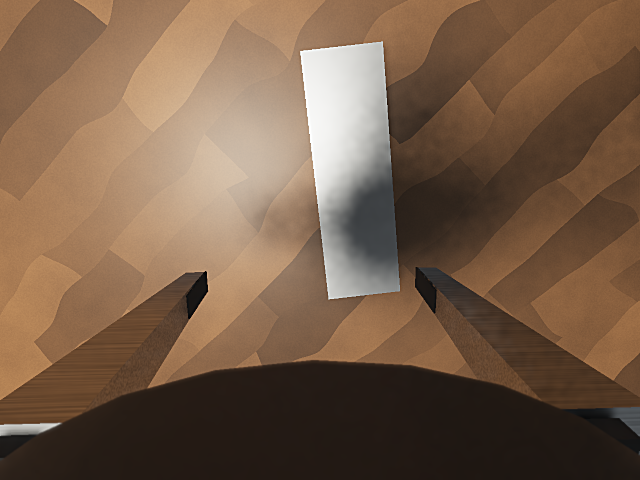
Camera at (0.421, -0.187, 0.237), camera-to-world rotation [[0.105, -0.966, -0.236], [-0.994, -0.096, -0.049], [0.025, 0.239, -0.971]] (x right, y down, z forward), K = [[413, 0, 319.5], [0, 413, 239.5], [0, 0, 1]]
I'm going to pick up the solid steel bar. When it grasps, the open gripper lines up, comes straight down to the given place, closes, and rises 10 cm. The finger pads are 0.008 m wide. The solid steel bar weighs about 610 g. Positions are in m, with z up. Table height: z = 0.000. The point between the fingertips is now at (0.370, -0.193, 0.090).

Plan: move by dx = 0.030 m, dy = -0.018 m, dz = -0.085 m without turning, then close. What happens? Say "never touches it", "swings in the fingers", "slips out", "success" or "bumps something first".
success

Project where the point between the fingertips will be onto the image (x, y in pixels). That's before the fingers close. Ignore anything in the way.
(347, 181)

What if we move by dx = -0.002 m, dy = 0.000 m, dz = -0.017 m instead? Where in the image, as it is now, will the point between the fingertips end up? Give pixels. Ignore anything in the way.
(311, 270)

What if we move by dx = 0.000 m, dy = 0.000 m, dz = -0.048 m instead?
(311, 246)

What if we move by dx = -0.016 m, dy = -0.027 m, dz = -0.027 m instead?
(368, 298)

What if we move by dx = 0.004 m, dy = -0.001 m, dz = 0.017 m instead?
(316, 285)
